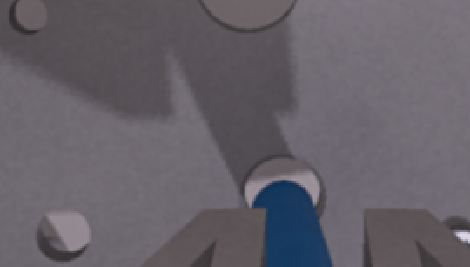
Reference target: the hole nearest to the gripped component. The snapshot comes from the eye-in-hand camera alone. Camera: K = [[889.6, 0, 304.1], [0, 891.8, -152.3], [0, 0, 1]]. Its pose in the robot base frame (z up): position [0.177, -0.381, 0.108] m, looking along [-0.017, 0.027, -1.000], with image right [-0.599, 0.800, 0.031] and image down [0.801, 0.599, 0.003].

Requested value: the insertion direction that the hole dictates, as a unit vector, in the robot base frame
[0.00, 0.00, -1.00]
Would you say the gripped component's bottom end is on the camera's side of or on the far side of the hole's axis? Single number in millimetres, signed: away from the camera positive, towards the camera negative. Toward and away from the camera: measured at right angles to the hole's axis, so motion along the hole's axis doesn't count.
0.7
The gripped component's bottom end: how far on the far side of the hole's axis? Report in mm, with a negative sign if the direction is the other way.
0.7
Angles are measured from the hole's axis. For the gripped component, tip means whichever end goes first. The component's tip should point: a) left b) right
b
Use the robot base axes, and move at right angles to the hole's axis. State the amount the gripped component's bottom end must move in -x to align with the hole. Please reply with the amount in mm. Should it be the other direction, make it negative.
0.5
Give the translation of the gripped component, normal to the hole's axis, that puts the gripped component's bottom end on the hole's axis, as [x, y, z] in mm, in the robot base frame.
[-0.5, -0.4, 0.0]
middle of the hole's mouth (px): (282, 197)
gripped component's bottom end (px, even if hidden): (282, 210)
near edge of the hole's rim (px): (281, 159)
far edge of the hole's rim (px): (282, 236)
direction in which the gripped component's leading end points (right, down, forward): [-0.11, 0.02, 0.99]
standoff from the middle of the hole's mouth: 1.5 mm
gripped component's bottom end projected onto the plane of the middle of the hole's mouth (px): (282, 204)
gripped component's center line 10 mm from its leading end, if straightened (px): (282, 254)
